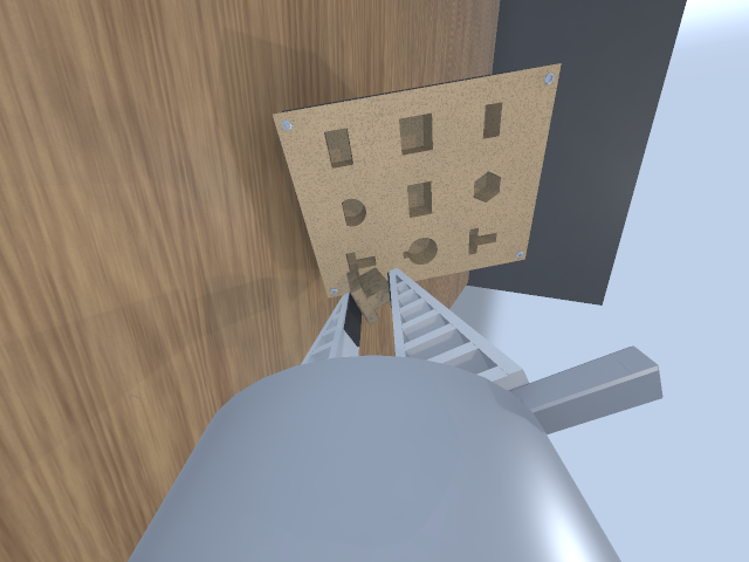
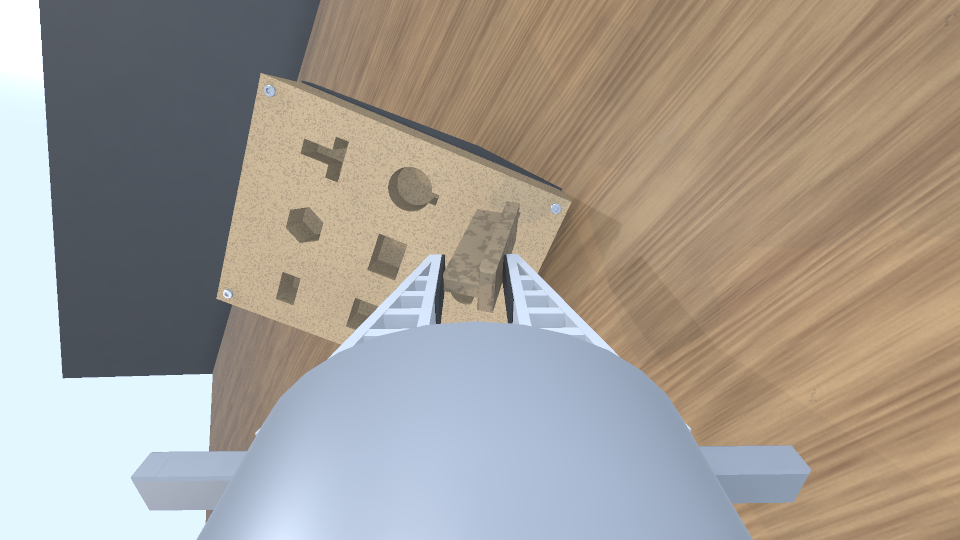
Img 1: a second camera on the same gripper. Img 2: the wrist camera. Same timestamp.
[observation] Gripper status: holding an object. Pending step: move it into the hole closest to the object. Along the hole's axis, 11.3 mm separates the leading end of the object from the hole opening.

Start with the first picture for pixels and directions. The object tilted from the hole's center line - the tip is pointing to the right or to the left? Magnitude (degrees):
left, 4°

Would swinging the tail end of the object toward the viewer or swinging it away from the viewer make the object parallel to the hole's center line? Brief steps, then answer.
Tip at (365, 278)
50 mm back along its center line: (377, 300)
If it were straight, that would be at (375, 331)
The difference has a component of 26.3 px toward the viewer
At about 1.58 px/mm, that's 26.3 / 1.58 = 16.6 mm
Its tail end leans asin(16.6 / 50) = 19° that way, so its tip points away from the viewer
=> away

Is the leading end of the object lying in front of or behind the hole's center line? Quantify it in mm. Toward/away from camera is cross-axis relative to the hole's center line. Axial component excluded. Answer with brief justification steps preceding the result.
The first picture: tip at (365, 278), hole at (362, 263)
The second picture: tip at (497, 218), hole at (494, 223)
Let g be the gap along the axis, d the offset away from the first picture's camera, and s the offset to the right in the first picture
s ≈ 0.4 mm
In the first picture it looks 9.9 mm out along the axis: 0.49 g + 0.87 d = 9.9
In the second picture it looks -2.4 mm out along the axis: 0.21 g - 0.92 d - 0.32 s = -2.4
Solving: g = 11.3 mm, d = 5.0 mm
=> behind, 5.0 mm

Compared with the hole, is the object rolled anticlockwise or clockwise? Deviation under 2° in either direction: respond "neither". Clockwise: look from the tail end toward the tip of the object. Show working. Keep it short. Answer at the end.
Across its tip, its midline runs from (354, 284) to (376, 272)
Matched to the hole, that would run from (353, 281) to (378, 275)
So it's rolled about 17° anticlockwise
=> anticlockwise
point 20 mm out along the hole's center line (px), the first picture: (365, 279)
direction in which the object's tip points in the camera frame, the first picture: [-0.14, -0.22, 0.97]
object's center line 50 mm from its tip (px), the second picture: (468, 286)
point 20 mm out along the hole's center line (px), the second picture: (493, 233)
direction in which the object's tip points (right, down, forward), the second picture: [0.23, -0.57, 0.79]
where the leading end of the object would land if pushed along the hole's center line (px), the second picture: (497, 213)
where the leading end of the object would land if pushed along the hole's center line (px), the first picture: (363, 269)

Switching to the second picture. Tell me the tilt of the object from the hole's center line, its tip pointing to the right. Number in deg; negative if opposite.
11

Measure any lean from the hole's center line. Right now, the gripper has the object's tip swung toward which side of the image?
Right

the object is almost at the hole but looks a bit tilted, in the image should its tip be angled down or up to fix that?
its tip should be angled down.

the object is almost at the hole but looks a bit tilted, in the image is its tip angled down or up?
its tip is angled up.
